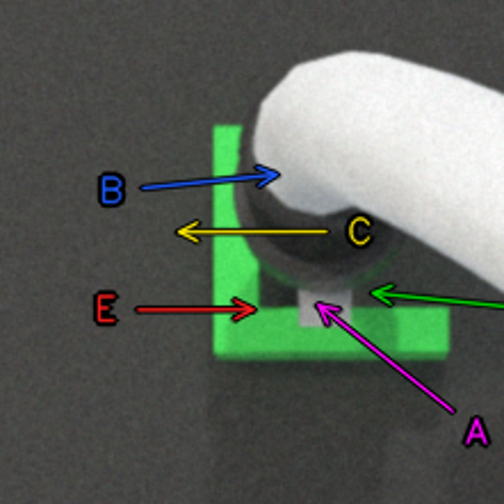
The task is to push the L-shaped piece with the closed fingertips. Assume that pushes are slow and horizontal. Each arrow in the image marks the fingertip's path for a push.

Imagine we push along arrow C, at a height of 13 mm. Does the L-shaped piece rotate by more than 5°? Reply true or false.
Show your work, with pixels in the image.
The push goes from (326, 231) to (179, 231).
In the image, it goes mostly left.
The center of mass is at (290, 285).
The push's line passes above the center of mass.
Pushing left, above the center of mass, turns it counterclockwise.
Answer: true
